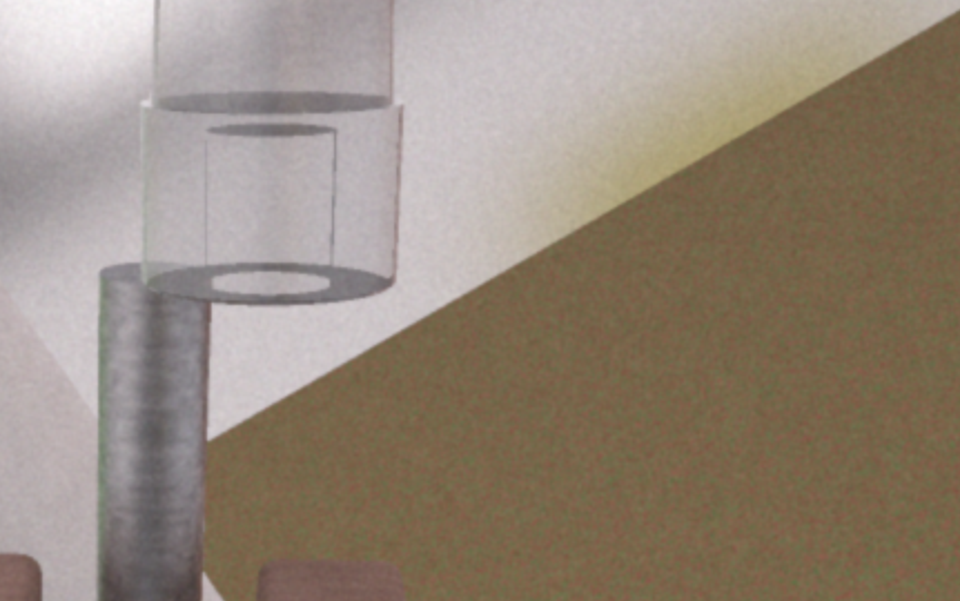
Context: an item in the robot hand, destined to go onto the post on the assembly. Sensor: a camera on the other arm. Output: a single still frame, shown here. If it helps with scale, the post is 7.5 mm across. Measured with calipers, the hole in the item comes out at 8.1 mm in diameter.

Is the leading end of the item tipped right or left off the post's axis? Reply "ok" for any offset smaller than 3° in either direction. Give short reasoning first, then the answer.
Leading end at (268, 282)
10 mm back along its center line: (271, 120)
If it were straight, that would be at (275, 121)
The difference has a component of 4.0 px left
At about 16.23 px/mm, that's 4.0 / 16.23 = 0.2 mm
Its back end leans asin(0.2 / 10) = 1° that way, so its leading end points right
Answer: ok
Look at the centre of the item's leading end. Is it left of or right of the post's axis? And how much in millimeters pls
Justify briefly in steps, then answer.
Leading end at (268, 282), post at (155, 273)
Gap along the axis ≈ 0.5 mm
Pushed straight on, it lands at (268, 290)
Its miss has a component of 112.8 px right
Scale that way ≈ 15.4 px/mm
Offset = 112.8 / 15.4 = 7.3 mm
Answer: 7.3 mm right
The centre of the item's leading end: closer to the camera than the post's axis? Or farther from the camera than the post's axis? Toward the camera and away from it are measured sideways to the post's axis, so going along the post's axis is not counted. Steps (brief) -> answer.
Leading end at (268, 282), post at (155, 273)
Gap along the axis ≈ 0.5 mm
Pushed straight on, it lands at (268, 290)
Its miss has a component of 14.4 px closer to the camera
Scale that way ≈ 3.24 px/mm
Offset = 14.4 / 3.24 = 4.4 mm
Answer: Closer
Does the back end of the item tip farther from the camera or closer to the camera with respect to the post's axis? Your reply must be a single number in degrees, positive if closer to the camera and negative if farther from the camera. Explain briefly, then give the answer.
If it were straight, the item would be seen about 78° from end-on
It's seen about 80° from end-on
Its back end leans 80 - 78 = 2° farther from the camera, so its leading end points closer to the camera
Answer: -2
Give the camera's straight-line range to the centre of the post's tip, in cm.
12.9 cm
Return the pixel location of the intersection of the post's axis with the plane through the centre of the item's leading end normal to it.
(155, 266)
